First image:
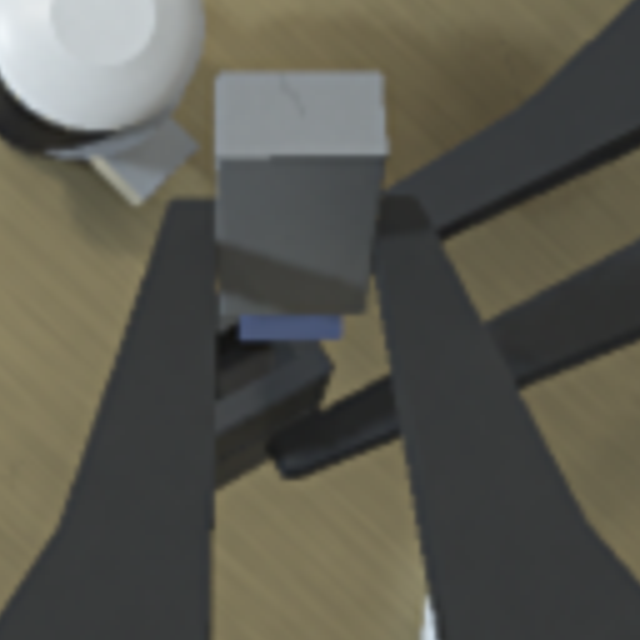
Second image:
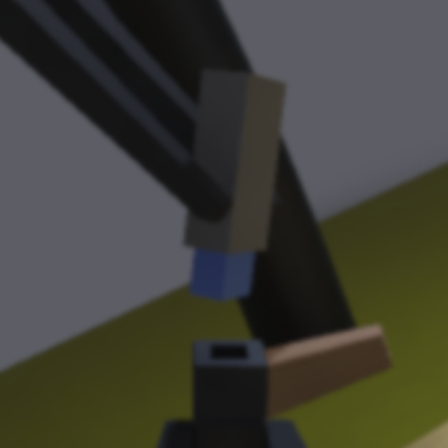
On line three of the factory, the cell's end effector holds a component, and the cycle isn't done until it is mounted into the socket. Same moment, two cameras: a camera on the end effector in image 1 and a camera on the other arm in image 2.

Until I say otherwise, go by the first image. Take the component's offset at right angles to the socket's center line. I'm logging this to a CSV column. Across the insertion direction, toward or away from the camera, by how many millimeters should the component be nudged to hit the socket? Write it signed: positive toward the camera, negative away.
1.3
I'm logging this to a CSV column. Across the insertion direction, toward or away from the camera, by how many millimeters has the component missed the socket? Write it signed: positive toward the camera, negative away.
-1.3
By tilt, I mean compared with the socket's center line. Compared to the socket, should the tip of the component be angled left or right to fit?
Left.
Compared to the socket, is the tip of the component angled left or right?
Right.
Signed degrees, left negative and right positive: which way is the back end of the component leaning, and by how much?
-5°
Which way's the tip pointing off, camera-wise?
Toward the camera.
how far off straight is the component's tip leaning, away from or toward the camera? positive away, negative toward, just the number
-4°
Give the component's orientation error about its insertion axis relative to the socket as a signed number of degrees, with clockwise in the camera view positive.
30°
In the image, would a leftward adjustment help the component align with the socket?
Yes
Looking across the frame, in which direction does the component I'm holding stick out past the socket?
To the right.
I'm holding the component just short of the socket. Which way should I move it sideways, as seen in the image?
Left.
